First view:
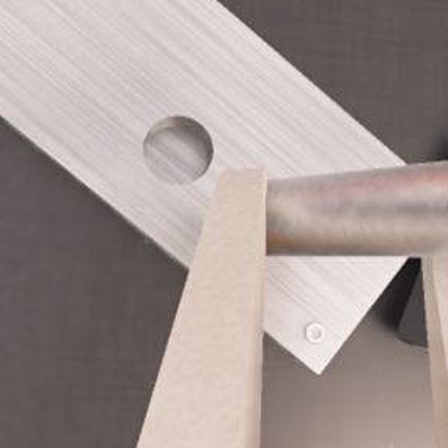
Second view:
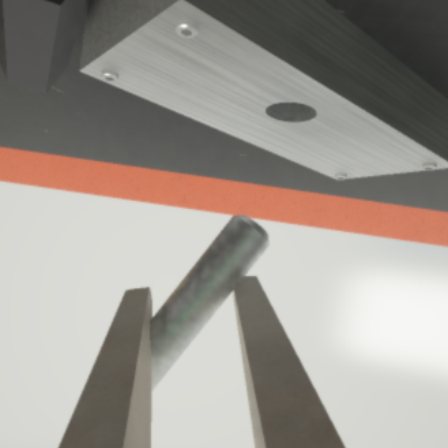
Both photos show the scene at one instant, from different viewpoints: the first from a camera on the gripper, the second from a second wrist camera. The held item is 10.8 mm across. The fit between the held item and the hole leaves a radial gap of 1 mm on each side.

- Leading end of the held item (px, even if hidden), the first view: [230, 219]
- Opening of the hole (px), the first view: [178, 150]
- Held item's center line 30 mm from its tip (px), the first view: [380, 212]
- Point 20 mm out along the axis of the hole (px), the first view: [186, 134]
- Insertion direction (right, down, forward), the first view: [-0.21, 0.09, 0.97]
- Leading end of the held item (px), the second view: [255, 225]
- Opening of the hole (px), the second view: [290, 112]
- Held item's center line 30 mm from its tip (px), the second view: [174, 327]
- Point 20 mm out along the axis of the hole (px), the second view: [278, 191]
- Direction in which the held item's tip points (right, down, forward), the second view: [0.62, -0.78, -0.08]
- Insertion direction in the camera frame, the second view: [0.15, -0.99, -0.07]
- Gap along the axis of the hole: 31 mm
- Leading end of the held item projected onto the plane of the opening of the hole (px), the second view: [277, 85]
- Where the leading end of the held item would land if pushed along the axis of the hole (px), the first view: [209, 228]

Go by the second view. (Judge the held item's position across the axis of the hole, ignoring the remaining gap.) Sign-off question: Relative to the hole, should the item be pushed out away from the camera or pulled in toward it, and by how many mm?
Out away from the camera, 15 mm

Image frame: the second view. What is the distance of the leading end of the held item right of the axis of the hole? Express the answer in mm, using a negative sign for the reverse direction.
-4

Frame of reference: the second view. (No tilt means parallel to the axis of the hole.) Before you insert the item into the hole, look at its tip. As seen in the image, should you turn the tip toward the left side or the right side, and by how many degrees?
The left side, 30 degrees
